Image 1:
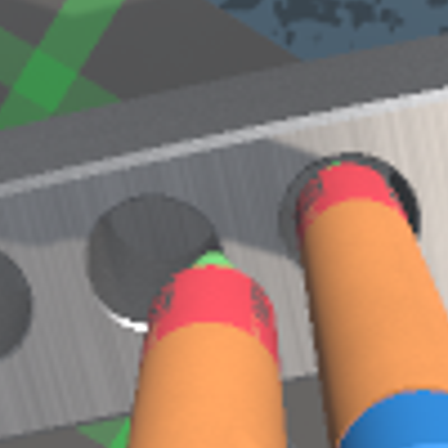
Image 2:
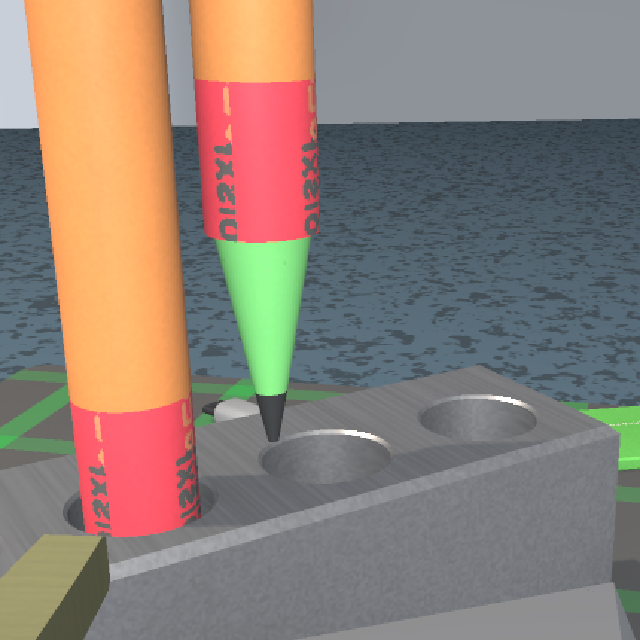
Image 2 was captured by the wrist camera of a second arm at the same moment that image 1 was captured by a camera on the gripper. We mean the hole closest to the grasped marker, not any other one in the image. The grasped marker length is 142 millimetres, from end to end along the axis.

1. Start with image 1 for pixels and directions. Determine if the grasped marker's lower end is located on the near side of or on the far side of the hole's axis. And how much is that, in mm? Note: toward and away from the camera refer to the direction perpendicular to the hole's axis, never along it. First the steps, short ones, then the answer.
Image 1: leading end at (214, 252), hole at (153, 263)
Image 2: leading end at (273, 439), hole at (326, 454)
Let g be the gap along the axis, d the offset away from image 1's camera, and s the offset to the right in image 1
s ≈ 9.2 mm
In image 1 it looks -3.3 mm out along the axis: 0.3 g + 0.95 d - 0.06 s = -3.3
In image 2 it looks 2.8 mm out along the axis: 0.92 g + 0.4 d - 0.06 s = 2.8
Solving: g = 5.7 mm, d = -4.7 mm
Answer: near side, 4.7 mm
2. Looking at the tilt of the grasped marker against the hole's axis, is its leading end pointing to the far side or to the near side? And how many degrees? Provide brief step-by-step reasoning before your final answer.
If it were straight, the grasped marker would be seen about 17° from end-on
It's seen about 17° from end-on
Its tail end leans 17 - 17 = 0°
Answer: 0 deg
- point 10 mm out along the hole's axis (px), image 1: (150, 283)
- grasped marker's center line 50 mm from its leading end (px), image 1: (209, 370)
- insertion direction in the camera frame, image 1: [-0.01, -0.42, 0.91]
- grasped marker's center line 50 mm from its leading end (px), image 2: (257, 123)
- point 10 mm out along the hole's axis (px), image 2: (324, 399)
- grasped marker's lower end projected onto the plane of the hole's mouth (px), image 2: (275, 472)
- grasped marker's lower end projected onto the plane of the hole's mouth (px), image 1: (214, 241)
